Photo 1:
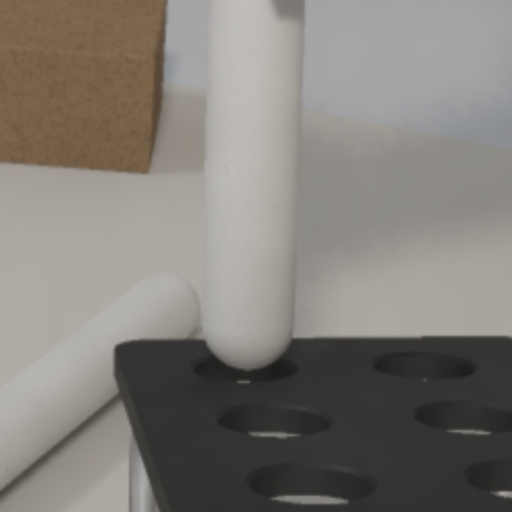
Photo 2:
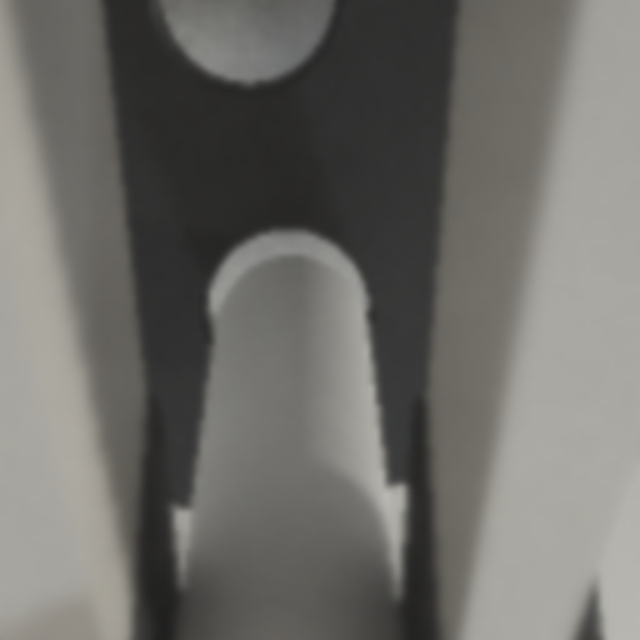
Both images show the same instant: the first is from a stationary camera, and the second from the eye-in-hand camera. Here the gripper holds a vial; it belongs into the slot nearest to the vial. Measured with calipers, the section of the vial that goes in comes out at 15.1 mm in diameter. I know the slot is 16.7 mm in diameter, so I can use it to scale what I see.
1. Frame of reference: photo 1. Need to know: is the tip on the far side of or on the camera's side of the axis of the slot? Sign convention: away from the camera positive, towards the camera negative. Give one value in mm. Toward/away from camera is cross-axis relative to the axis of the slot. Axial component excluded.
0
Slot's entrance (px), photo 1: (243, 367)
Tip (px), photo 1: (246, 367)
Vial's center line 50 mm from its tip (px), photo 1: (255, 60)
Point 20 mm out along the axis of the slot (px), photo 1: (247, 247)
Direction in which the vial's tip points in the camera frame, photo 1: [-0.01, 0.97, 0.24]
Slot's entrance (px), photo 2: (288, 316)
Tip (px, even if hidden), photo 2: (291, 312)
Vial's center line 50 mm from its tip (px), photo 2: (290, 517)
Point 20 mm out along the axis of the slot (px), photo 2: (287, 384)
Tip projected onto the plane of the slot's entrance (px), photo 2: (291, 311)
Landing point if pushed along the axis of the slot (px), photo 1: (246, 367)
